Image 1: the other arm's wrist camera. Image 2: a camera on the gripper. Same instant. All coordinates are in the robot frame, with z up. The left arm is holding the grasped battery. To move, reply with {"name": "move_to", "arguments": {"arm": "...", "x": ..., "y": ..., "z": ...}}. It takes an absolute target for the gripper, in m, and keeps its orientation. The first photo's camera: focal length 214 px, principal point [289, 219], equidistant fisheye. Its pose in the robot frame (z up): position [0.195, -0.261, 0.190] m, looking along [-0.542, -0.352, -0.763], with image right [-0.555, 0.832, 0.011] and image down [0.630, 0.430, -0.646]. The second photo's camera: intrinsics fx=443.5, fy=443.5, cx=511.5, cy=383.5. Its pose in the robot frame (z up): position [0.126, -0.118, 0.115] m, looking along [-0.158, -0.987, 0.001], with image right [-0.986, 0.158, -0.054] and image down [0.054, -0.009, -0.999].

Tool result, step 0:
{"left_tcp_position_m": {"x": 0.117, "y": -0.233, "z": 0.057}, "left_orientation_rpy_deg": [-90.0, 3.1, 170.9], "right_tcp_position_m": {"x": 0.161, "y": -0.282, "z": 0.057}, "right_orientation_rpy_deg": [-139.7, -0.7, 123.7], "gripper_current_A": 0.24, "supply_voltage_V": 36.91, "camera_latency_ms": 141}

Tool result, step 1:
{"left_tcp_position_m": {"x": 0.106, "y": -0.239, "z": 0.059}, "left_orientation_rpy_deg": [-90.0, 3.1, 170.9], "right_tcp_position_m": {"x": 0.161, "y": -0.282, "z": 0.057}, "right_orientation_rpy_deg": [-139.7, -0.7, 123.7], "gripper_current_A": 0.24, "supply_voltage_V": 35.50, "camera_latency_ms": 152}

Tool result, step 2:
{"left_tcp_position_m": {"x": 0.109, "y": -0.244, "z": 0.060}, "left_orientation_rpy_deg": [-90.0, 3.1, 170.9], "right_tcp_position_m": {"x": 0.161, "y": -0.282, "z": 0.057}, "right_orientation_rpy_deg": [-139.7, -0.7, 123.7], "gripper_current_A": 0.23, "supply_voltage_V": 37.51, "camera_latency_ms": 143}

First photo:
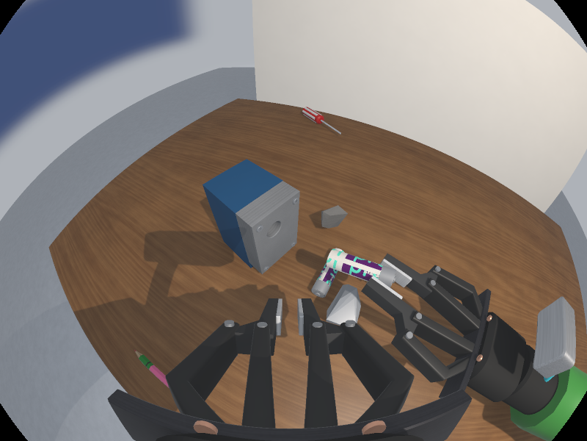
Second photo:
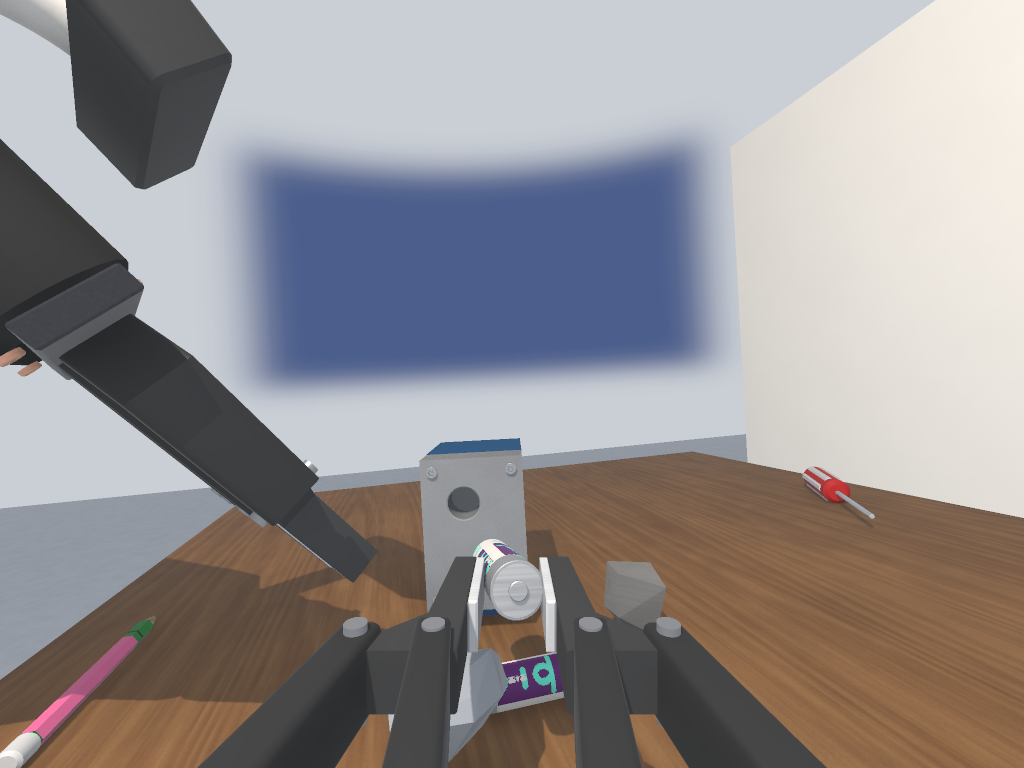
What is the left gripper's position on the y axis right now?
-0.244
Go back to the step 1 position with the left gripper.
{"name": "move_to", "arguments": {"arm": "left", "x": 0.106, "y": -0.239, "z": 0.059}}
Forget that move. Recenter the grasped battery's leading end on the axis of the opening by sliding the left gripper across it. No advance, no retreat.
{"name": "move_to", "arguments": {"arm": "left", "x": 0.123, "y": -0.246, "z": 0.069}}
